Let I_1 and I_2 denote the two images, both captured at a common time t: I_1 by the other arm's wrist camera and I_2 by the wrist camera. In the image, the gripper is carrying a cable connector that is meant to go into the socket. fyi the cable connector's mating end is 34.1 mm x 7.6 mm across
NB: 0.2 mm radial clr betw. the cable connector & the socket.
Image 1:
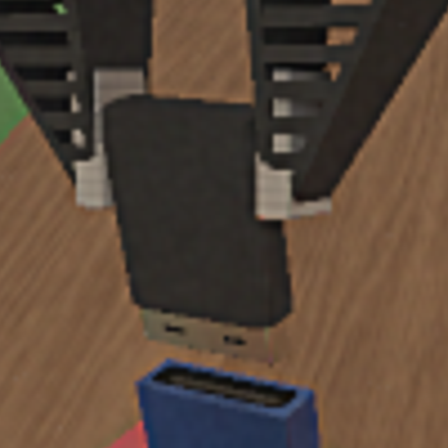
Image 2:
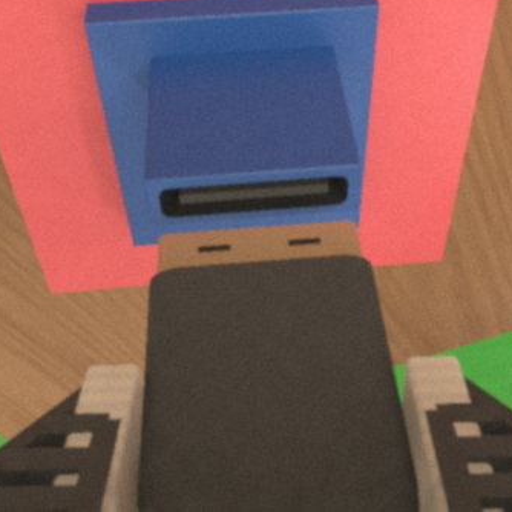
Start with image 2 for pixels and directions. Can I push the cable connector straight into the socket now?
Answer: Yes. It's lined up and straight, so guide it straight in.
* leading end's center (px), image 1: (217,344)
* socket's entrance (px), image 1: (223,386)
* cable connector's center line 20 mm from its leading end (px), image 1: (203,254)
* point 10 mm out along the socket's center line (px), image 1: (217,344)
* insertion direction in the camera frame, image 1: [0.10, 0.80, 0.60]
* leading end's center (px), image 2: (258,240)
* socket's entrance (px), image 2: (254,197)
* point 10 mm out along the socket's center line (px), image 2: (258,240)
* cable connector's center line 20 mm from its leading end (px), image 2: (266,344)
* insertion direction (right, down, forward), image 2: [-0.09, -0.66, 0.74]
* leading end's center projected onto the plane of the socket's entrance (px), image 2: (254,196)
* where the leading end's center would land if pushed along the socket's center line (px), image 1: (223,386)
